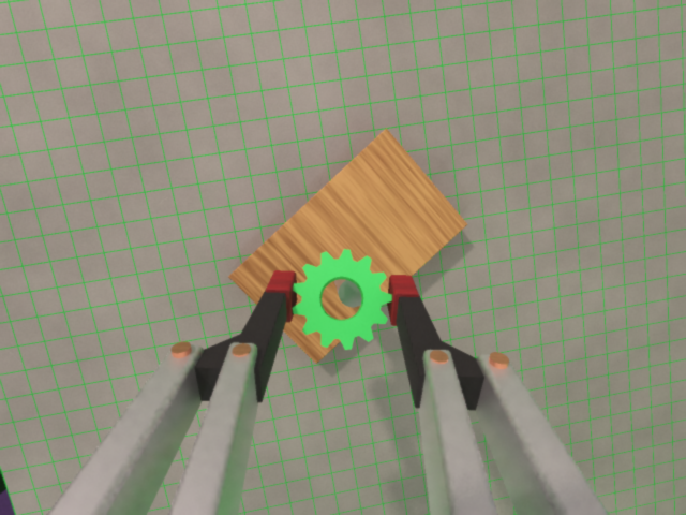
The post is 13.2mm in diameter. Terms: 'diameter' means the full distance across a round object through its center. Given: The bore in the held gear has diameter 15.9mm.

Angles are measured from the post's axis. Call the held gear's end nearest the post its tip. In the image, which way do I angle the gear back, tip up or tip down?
Tip up
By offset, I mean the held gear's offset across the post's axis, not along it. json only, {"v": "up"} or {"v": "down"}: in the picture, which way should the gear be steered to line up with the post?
{"v": "down"}
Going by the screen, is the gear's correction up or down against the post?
The correction is down on the screen.
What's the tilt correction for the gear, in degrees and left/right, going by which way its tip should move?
4° left
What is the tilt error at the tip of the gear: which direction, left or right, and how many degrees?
Right, 4°
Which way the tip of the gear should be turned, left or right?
It should be turned to the left.
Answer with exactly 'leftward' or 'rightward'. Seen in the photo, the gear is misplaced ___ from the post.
leftward
